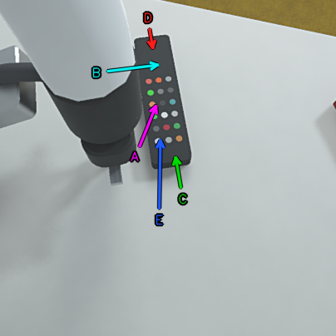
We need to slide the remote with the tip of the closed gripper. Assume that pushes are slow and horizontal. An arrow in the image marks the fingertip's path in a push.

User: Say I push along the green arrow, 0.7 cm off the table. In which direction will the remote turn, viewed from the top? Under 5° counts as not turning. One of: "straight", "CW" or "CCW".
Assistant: straight
